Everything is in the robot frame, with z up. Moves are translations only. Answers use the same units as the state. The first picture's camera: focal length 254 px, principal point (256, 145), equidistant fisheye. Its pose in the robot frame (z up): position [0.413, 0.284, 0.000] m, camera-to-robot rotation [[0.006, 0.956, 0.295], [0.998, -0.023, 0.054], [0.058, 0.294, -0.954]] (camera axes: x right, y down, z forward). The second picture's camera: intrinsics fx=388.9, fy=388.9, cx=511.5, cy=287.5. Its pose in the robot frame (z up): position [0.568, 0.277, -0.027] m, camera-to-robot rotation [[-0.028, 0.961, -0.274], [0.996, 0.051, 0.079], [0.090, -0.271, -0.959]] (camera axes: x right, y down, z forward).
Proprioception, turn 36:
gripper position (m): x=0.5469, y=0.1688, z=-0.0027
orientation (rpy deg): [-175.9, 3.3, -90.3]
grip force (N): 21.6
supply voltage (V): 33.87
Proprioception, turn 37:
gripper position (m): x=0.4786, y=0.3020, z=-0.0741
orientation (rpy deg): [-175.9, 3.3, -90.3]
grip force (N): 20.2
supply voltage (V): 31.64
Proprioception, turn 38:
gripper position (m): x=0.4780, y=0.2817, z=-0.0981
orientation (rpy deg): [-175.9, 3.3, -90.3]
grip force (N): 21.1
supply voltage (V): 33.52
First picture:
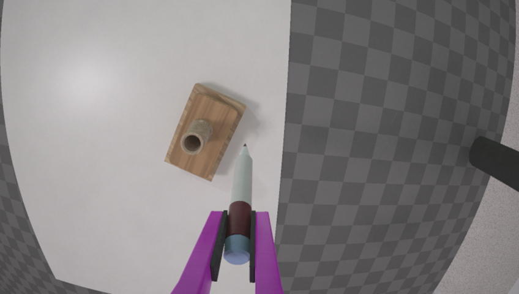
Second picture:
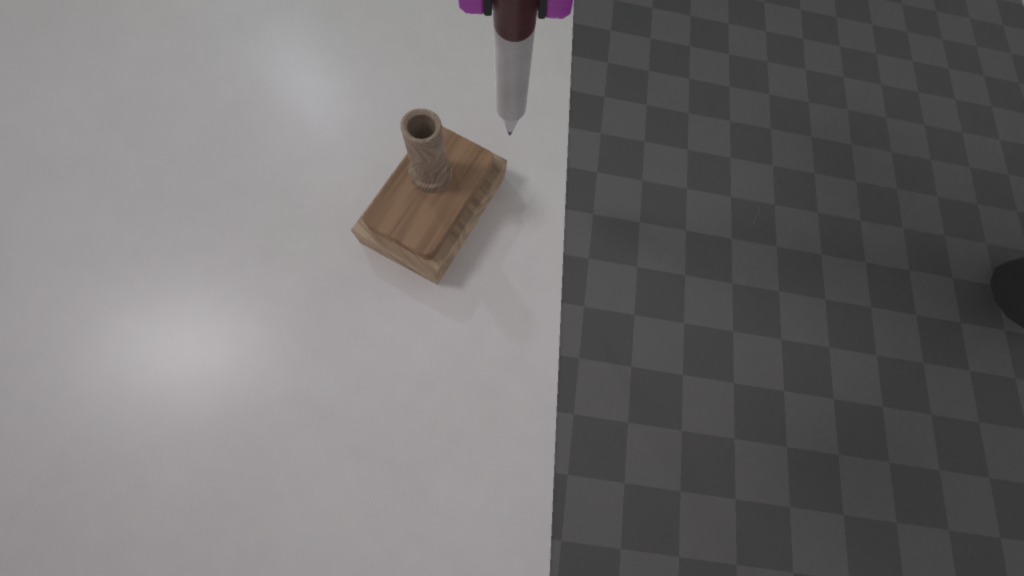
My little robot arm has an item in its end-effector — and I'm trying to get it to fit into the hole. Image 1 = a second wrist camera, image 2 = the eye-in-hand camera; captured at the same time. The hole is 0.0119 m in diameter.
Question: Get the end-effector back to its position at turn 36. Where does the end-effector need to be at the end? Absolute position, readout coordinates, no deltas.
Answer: x=0.5469, y=0.1688, z=-0.0027

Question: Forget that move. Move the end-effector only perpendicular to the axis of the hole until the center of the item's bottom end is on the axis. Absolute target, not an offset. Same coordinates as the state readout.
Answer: x=0.4768, y=0.2453, z=-0.0981
